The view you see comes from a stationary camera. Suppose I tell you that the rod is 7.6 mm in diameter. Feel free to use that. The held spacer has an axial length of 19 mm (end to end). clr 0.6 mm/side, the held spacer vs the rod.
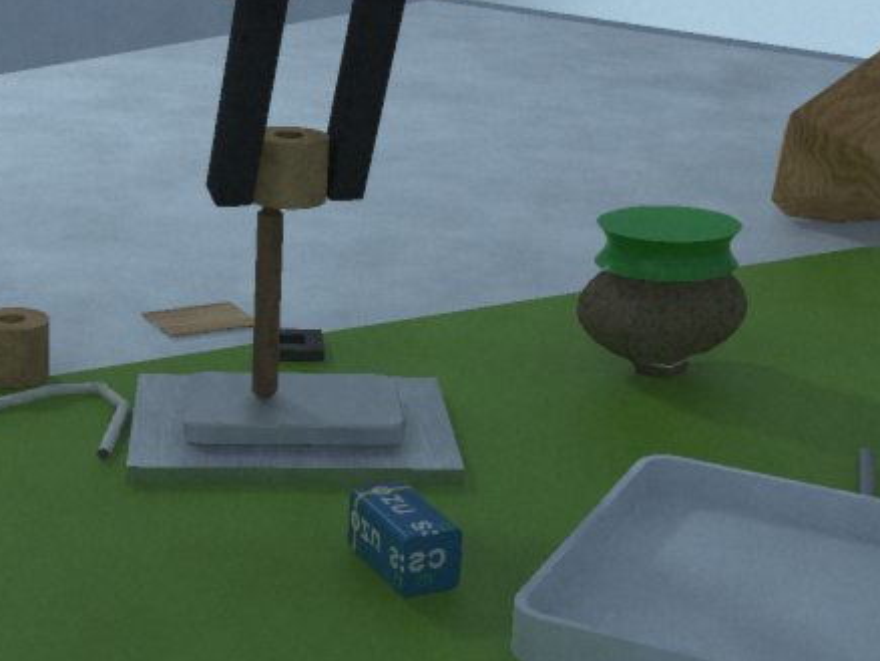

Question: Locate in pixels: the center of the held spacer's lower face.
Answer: (286, 199)
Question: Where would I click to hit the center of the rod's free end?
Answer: (270, 207)
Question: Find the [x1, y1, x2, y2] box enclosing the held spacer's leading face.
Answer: [246, 189, 326, 209]
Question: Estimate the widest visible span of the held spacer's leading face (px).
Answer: 79
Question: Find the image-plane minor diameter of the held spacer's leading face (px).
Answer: 20
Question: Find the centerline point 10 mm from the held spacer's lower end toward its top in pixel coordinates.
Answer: (288, 165)
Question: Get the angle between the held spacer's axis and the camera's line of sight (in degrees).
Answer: 75
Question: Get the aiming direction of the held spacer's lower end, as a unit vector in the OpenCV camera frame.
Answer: [-0.06, 0.97, 0.23]
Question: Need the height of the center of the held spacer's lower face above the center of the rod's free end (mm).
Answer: 2
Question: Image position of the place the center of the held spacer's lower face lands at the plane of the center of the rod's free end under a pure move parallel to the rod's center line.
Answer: (286, 207)
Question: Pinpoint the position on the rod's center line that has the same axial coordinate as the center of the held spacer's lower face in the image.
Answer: (270, 199)
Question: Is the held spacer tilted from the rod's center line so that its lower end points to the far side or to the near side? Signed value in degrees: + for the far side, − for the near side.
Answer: 0
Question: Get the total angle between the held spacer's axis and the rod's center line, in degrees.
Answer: 1
